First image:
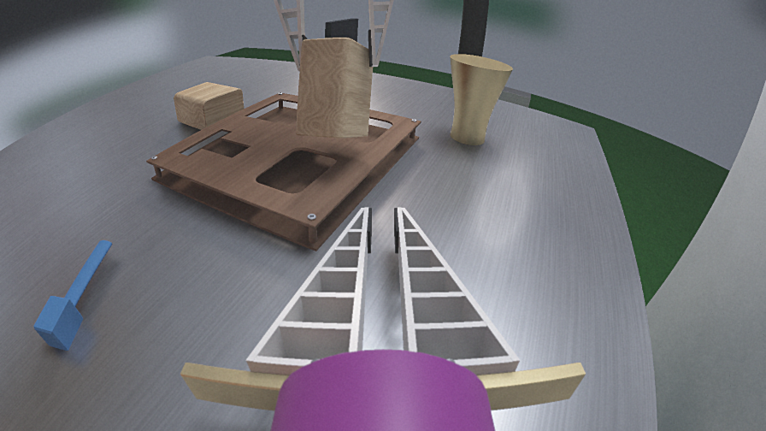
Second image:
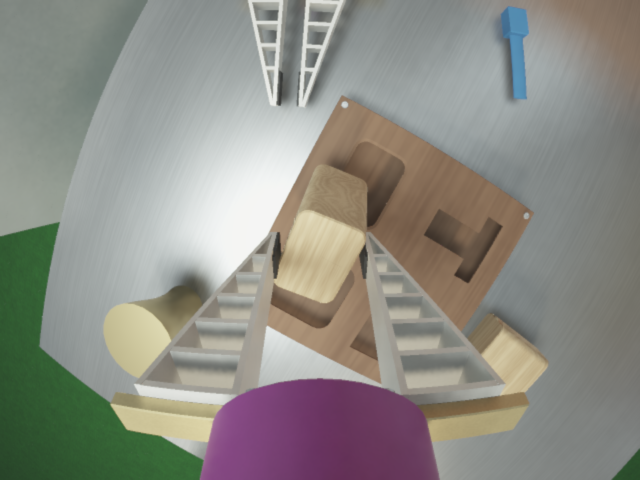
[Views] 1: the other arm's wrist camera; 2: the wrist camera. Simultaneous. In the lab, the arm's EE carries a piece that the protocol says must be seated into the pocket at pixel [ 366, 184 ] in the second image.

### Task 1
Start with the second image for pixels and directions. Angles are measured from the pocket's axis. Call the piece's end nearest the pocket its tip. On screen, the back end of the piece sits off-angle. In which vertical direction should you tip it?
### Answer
Up

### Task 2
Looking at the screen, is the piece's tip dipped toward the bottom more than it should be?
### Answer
No

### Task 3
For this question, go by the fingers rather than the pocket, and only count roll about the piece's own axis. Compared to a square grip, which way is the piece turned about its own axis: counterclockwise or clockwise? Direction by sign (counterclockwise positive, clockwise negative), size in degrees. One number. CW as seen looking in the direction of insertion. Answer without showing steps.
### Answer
-21.1

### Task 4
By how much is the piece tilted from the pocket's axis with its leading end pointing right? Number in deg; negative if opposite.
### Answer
2.0

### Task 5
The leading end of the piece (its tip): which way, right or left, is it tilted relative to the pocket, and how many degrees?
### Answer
Right, 2.0°

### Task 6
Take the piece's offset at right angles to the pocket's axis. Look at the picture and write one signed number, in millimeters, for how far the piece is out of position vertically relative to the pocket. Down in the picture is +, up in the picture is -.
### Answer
+13 mm

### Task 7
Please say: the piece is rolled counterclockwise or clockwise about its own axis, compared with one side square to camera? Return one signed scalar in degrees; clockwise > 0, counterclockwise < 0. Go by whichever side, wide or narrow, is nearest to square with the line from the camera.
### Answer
10.5

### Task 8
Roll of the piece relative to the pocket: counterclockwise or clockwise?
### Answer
Counterclockwise

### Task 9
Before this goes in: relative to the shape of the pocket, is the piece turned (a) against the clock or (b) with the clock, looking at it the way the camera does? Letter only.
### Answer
a
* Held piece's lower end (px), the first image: (333, 135)
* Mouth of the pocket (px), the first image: (297, 168)
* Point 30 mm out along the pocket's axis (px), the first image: (294, 128)
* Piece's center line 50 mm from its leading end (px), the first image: (338, 64)
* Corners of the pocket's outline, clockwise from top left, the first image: (250, 179), (297, 146), (340, 158), (296, 194)
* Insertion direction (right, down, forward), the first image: [-0.07, 0.80, 0.60]
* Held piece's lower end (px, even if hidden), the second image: (329, 205)
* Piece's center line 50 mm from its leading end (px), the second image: (319, 247)
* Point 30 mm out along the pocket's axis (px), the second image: (368, 186)
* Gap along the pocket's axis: 19 mm
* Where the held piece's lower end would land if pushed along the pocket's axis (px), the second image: (331, 202)
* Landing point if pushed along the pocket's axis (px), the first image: (333, 159)

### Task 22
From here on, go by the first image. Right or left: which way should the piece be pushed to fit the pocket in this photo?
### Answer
It should be pushed to the left.

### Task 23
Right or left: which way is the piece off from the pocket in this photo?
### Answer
It's off to the right.
